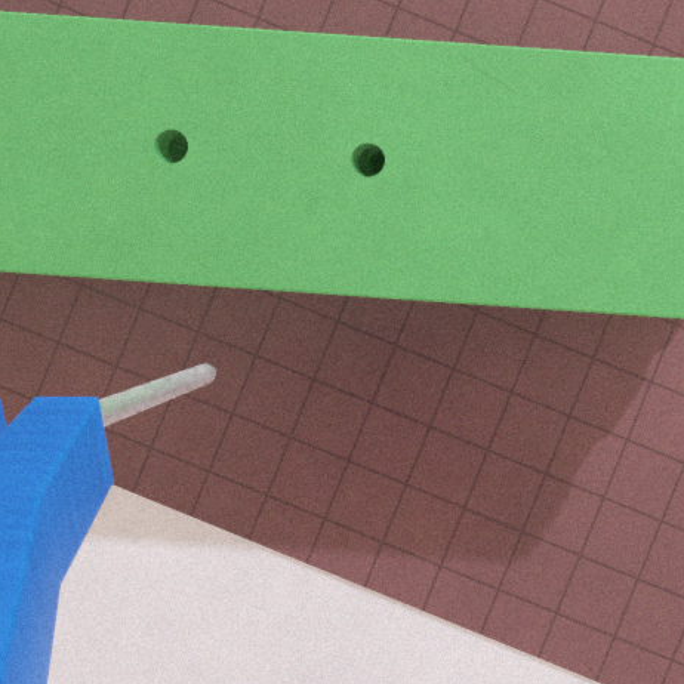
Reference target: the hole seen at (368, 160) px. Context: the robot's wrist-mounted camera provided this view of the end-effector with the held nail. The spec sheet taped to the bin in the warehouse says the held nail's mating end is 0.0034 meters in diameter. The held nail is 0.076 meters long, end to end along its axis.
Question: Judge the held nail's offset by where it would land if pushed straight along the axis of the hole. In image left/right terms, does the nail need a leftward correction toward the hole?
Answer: No
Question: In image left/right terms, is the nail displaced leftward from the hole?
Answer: Yes
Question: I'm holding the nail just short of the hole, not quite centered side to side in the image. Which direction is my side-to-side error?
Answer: Leftward.
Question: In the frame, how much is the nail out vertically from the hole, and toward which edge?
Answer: 35.1 mm, toward the bottom edge
